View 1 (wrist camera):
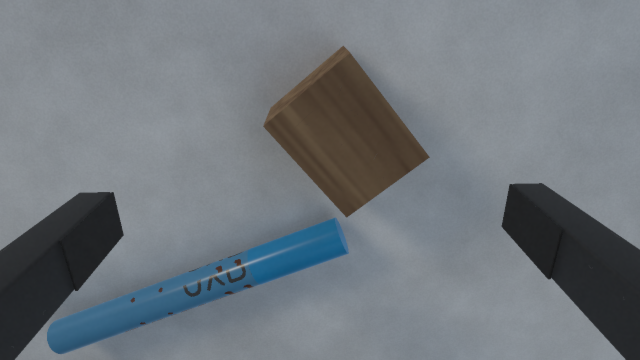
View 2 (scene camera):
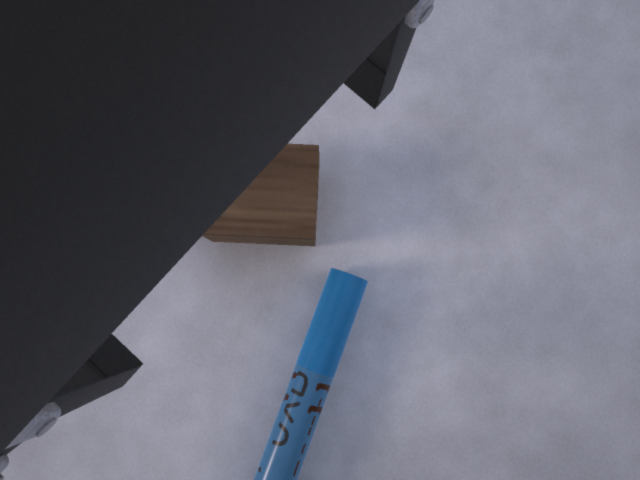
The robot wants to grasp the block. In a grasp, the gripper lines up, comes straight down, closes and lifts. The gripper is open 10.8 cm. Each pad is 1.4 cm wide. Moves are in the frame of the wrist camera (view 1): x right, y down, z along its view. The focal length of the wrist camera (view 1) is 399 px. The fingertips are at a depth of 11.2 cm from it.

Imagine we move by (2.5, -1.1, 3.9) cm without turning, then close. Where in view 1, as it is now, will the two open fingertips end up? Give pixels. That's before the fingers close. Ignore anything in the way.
(237, 176) and (523, 171)

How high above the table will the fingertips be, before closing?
1.5 cm

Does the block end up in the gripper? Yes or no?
No

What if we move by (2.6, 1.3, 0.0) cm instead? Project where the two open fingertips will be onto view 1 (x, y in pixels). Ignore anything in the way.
(213, 260) and (598, 251)

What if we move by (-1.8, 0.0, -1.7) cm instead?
(4, 220) and (463, 210)

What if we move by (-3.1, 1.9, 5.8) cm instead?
(115, 248) and (369, 242)
